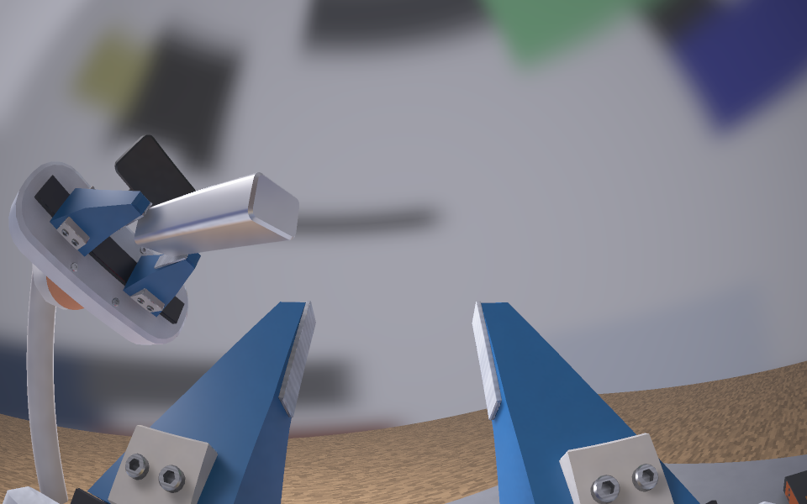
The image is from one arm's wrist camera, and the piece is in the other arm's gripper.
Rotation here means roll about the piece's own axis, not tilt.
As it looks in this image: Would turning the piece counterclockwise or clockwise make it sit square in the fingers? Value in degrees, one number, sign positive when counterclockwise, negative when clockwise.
-24
